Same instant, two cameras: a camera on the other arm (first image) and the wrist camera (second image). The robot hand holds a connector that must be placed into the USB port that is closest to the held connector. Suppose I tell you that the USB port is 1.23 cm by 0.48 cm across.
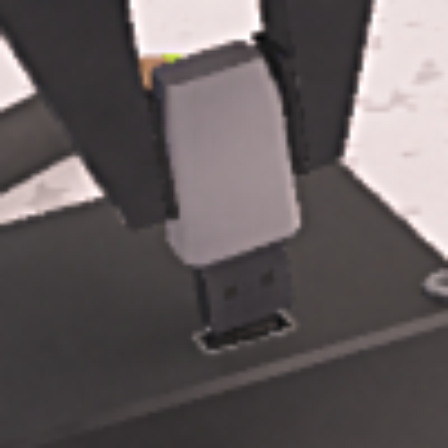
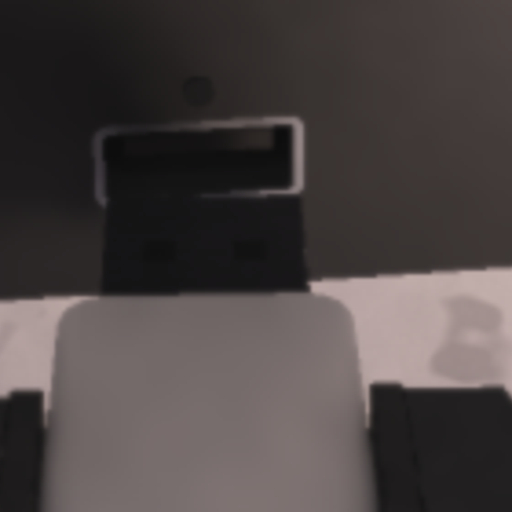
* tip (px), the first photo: (248, 314)
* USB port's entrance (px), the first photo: (245, 331)
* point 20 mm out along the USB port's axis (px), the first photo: (232, 200)
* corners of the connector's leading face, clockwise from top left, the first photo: (201, 321), (282, 292), (296, 307), (214, 336)
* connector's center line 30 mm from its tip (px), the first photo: (214, 116)
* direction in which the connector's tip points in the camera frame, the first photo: [0.10, 0.86, 0.50]
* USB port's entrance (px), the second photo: (199, 161)
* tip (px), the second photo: (204, 224)
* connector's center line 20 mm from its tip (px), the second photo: (207, 461)
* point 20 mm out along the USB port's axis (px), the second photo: (229, 374)
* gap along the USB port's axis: 4 mm
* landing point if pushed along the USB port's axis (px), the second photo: (199, 189)
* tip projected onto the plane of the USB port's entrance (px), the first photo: (250, 338)
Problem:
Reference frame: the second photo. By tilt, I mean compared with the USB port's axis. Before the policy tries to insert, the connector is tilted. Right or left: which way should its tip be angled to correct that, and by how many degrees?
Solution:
Left, 4 degrees
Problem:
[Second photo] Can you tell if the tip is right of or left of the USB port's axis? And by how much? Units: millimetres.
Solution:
0 mm
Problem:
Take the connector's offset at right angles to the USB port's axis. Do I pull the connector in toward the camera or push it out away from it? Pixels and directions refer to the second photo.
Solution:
Pull it in toward the camera, 2 mm.
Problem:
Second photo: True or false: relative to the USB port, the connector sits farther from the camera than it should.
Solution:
True
